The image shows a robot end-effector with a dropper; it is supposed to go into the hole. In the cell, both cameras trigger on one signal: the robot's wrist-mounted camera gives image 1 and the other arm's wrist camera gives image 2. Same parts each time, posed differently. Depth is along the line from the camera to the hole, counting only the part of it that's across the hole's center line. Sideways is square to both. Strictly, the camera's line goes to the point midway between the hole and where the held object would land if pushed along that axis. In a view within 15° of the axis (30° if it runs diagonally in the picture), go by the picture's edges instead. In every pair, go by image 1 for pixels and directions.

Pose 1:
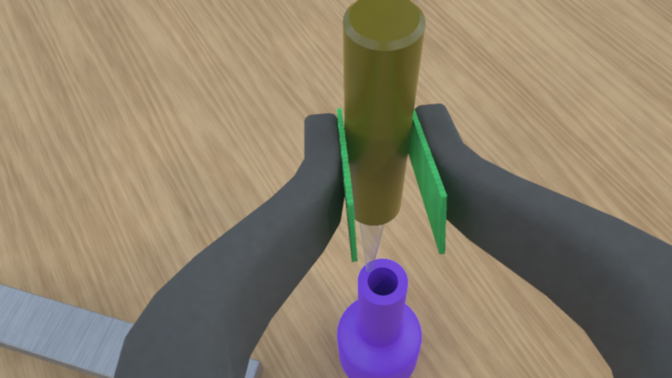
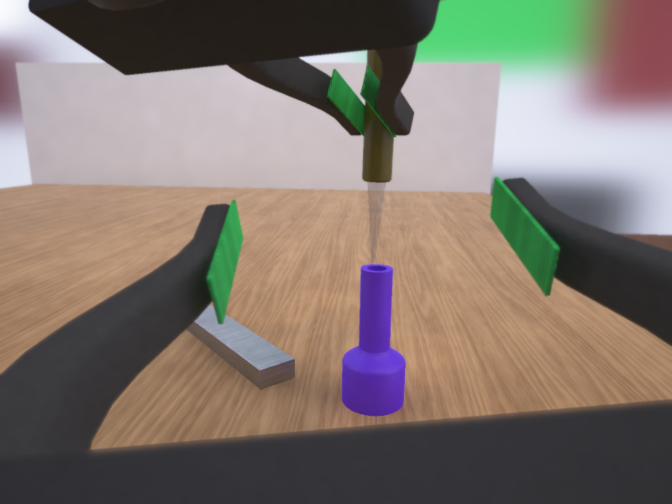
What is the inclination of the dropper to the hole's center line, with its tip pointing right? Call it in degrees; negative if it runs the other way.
-1

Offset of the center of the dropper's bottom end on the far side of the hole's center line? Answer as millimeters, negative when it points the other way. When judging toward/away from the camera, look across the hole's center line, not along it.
3
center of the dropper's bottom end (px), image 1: [369, 269]
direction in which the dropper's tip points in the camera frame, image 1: [0.02, 0.54, 0.84]

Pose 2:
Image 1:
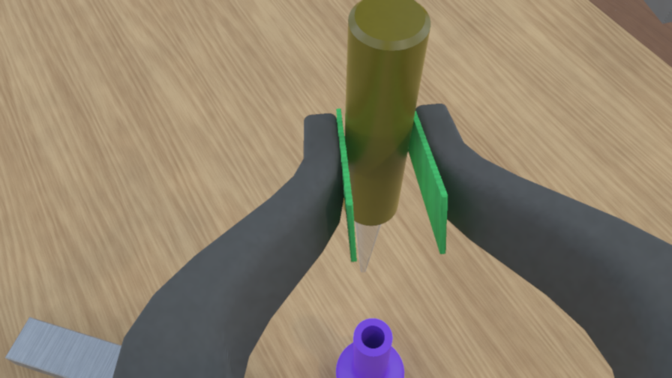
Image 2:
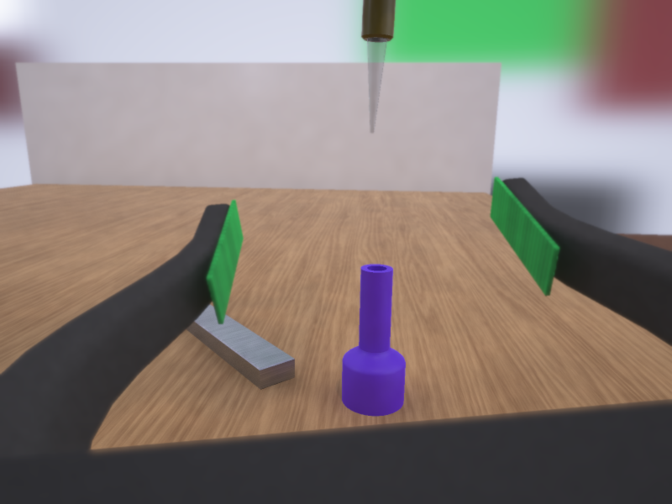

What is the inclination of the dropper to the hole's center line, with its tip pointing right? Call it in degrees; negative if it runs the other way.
-2

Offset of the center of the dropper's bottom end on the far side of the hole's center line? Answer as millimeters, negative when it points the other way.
-1
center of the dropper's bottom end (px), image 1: [363, 270]
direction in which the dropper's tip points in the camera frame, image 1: [-0.01, 0.55, 0.84]

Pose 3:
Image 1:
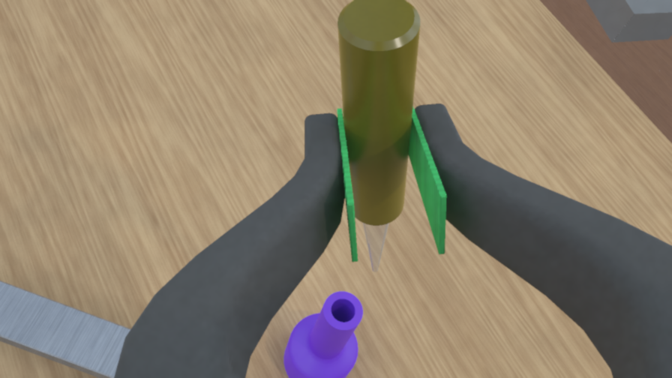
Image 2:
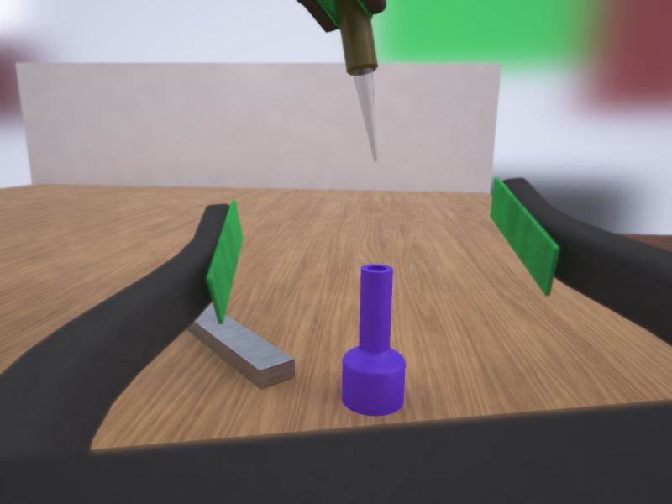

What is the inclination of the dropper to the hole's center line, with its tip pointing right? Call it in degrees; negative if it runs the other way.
12

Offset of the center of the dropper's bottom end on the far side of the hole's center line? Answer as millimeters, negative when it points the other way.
-4
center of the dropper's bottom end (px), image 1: [375, 269]
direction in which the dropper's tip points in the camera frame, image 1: [0.05, 0.54, 0.84]

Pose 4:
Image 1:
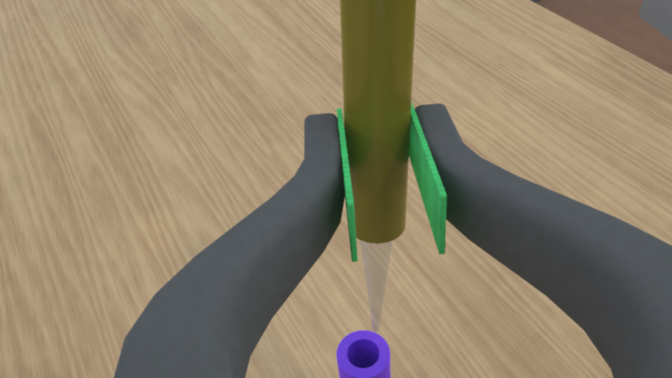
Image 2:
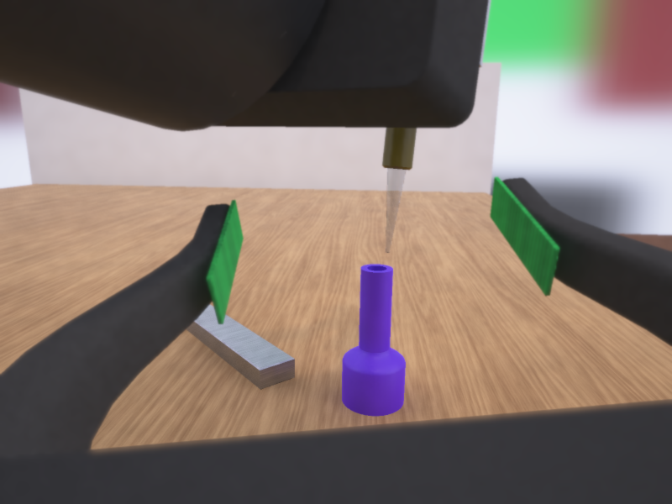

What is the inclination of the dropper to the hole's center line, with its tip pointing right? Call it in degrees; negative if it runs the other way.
-2

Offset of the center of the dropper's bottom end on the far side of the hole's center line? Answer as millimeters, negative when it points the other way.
3
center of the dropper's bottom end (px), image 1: [375, 329]
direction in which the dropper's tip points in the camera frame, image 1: [0.04, 0.78, 0.62]

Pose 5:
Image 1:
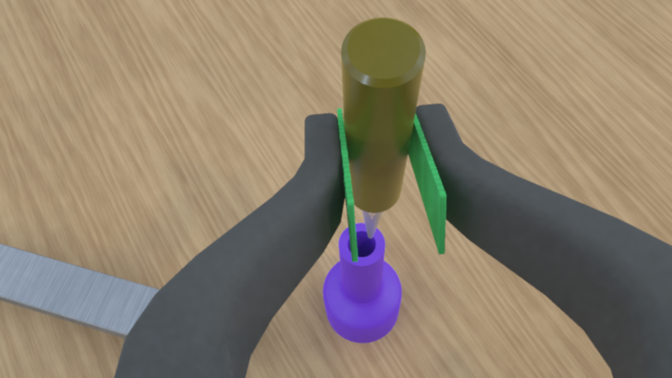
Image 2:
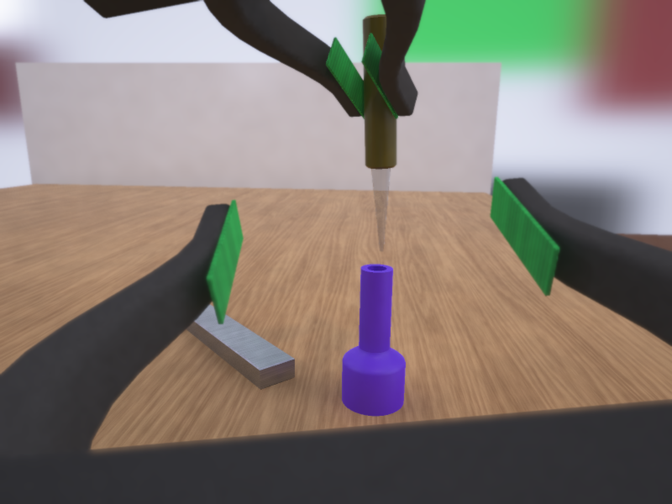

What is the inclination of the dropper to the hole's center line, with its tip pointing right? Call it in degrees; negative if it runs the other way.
-1

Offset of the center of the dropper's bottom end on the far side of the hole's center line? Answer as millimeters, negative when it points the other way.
-1
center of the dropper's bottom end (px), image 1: [370, 235]
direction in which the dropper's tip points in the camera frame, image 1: [0.03, 0.39, 0.92]
